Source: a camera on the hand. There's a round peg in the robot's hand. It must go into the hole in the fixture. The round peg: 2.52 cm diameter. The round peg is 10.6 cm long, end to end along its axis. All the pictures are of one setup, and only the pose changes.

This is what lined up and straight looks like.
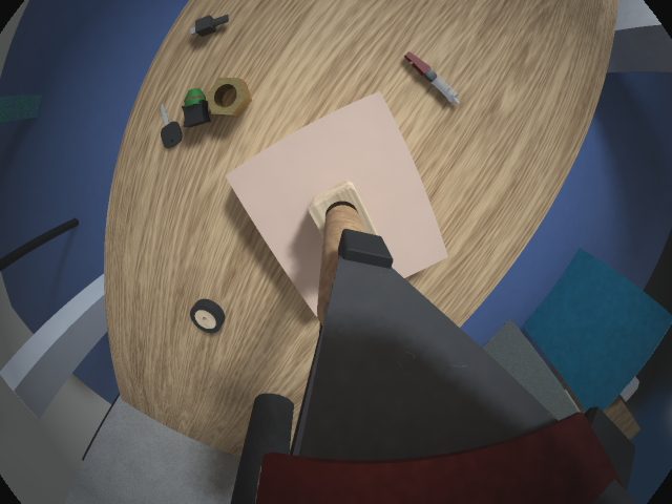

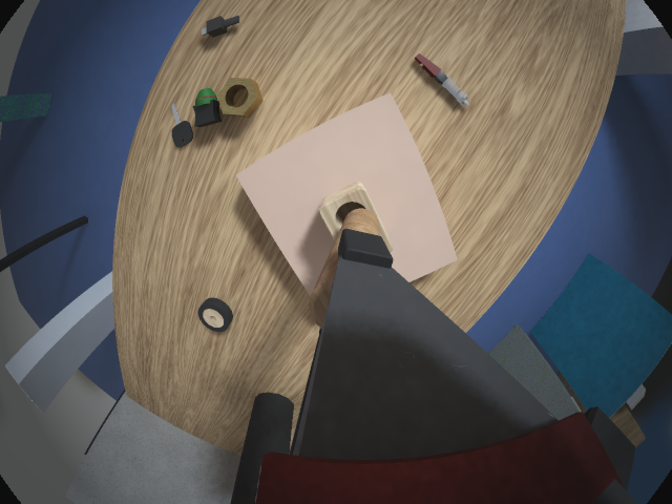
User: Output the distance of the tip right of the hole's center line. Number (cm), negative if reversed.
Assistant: 0.6

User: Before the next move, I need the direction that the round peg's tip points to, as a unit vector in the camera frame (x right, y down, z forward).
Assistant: [0.15, -0.38, 0.91]

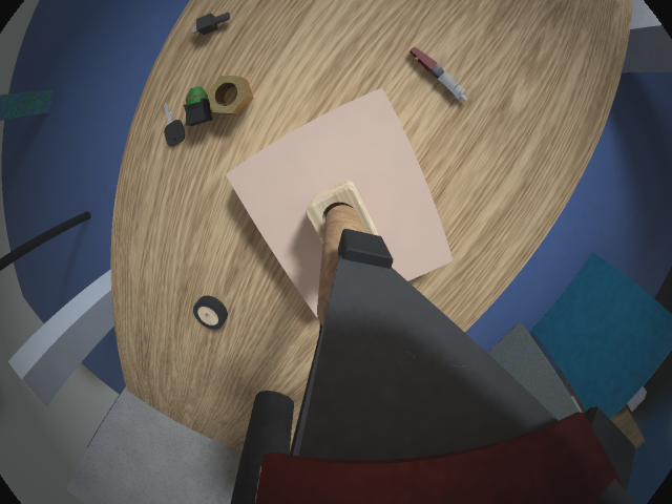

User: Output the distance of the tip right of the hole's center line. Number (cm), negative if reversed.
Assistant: 0.2

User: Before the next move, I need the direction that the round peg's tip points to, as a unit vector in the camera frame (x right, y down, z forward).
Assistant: [-0.01, -0.41, 0.91]

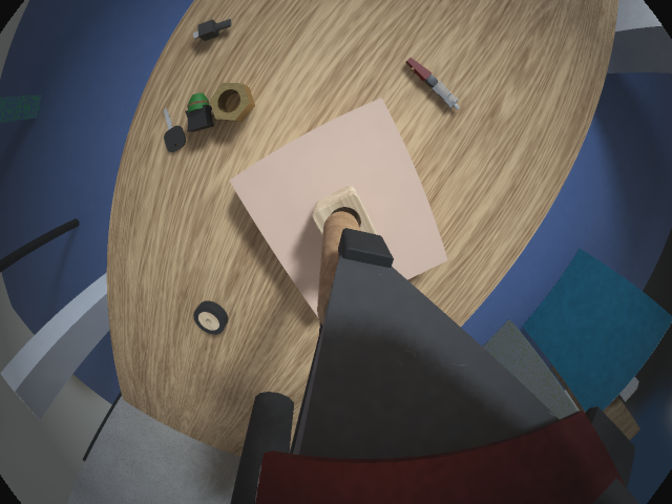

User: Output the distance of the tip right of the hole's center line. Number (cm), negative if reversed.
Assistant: -0.3

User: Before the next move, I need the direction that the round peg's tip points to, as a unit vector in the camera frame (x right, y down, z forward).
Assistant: [-0.02, -0.36, 0.93]

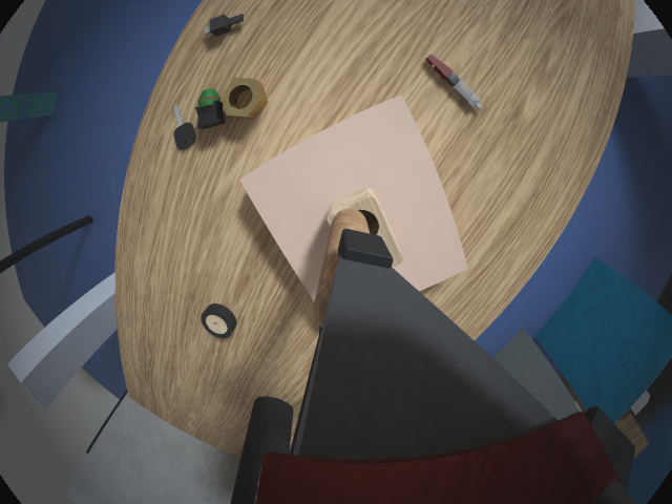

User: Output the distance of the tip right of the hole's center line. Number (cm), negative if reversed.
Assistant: -0.8

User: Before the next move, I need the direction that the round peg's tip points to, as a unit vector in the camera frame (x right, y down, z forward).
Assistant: [0.05, -0.38, 0.92]

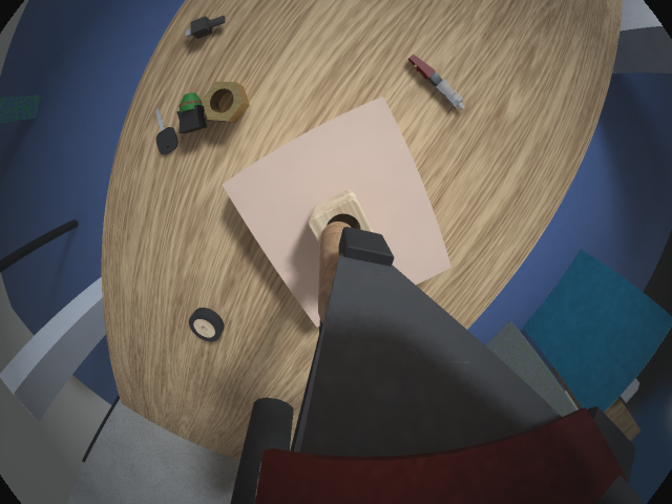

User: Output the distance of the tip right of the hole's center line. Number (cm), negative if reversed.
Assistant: -0.4

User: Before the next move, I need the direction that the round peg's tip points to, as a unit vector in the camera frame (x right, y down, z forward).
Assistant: [-0.04, -0.29, 0.96]

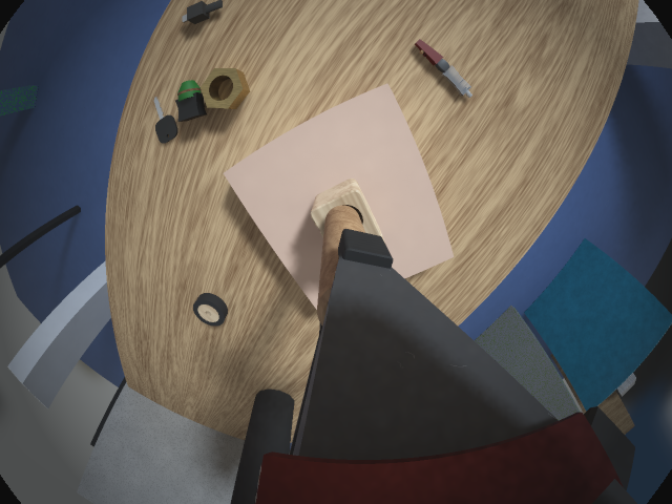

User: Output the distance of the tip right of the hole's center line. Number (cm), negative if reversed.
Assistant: -0.2

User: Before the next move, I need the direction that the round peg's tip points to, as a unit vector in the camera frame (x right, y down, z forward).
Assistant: [-0.01, -0.41, 0.91]

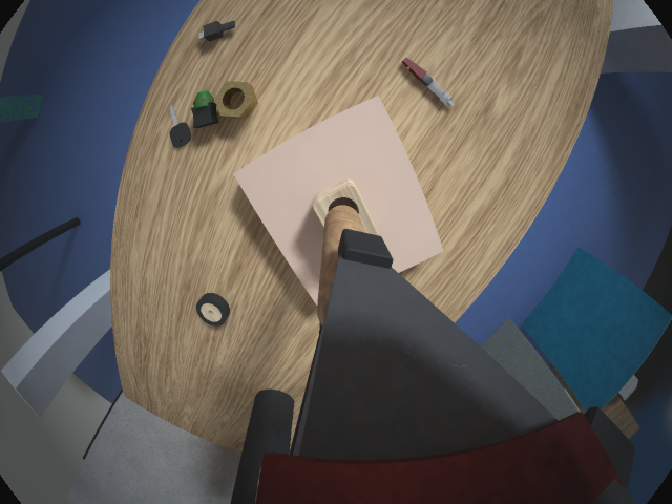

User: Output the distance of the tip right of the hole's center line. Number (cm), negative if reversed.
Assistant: -0.2

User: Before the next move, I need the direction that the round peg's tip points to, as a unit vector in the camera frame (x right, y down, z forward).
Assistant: [-0.01, -0.41, 0.91]
